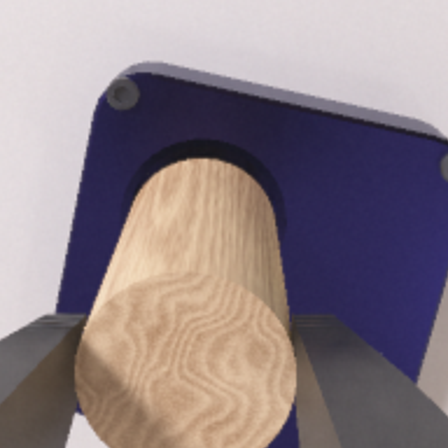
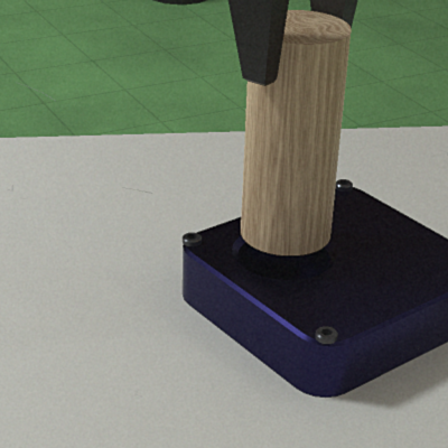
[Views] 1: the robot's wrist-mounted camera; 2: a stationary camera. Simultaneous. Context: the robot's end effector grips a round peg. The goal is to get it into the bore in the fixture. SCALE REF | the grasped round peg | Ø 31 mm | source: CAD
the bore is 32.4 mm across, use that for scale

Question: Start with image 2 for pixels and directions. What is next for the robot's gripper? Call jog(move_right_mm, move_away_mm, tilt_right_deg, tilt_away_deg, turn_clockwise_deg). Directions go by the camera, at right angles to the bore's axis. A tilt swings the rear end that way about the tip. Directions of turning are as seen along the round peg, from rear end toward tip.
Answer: jog(0.0, 0.0, 0, 0, 0)
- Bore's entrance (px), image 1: (203, 220)
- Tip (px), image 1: (202, 230)
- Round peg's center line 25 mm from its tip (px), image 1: (197, 268)
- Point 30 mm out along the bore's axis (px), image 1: (198, 263)
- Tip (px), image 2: (285, 232)
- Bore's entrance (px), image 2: (284, 251)
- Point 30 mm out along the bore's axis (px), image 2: (289, 174)
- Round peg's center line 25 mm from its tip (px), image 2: (290, 166)
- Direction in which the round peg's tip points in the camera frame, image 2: [-0.05, 0.83, 0.56]
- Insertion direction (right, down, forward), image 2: [-0.05, 0.83, 0.56]
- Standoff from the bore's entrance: 8 mm
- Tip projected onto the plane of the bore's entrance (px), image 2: (284, 251)
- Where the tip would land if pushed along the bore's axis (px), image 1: (203, 220)
